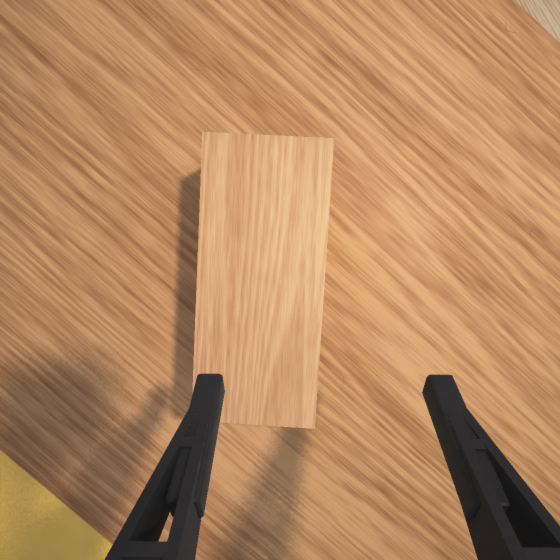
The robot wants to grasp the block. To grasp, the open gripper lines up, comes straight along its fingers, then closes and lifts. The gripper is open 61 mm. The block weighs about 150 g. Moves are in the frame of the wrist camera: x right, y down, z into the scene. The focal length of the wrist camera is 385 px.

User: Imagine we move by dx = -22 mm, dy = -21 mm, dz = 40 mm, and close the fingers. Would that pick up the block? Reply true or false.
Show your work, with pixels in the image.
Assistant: Open fingertips: [184, 306] and [332, 306]
Their height above the table: 40 mm
Way in: clear.
The fingers overlap it by 4 mm from their tips.
Width at the pads: 51 mm
Once gripped, the pads press on it about 5° from head-on.
Weight: about 150 g
Center of mass: [263, 280]
The pads can hold that.
Answer: true

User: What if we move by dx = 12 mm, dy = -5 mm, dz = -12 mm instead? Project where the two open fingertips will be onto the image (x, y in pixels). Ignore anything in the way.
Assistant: [259, 376] and [482, 377]

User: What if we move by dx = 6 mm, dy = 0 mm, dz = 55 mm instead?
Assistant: [255, 350] and [392, 350]

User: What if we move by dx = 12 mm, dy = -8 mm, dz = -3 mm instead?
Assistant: [263, 358] and [468, 359]

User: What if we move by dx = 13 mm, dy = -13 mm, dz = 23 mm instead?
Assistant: [269, 331] and [437, 331]

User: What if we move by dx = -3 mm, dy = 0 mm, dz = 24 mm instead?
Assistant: [225, 365] and [391, 366]

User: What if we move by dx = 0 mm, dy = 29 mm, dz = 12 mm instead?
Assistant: [229, 457] and [410, 459]

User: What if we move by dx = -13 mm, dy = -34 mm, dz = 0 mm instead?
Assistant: [180, 271] and [380, 271]

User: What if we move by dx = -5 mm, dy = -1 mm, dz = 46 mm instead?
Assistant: [226, 351] and [370, 352]
